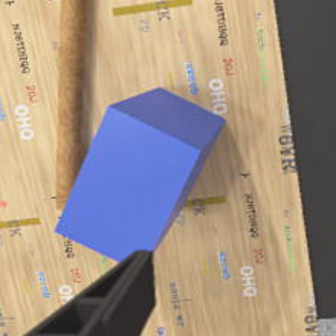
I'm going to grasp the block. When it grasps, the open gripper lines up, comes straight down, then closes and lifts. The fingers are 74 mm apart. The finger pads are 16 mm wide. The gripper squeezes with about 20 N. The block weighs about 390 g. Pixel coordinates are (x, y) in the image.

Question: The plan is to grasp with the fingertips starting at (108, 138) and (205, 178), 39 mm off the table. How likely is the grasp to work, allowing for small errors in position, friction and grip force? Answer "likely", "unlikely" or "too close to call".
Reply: likely
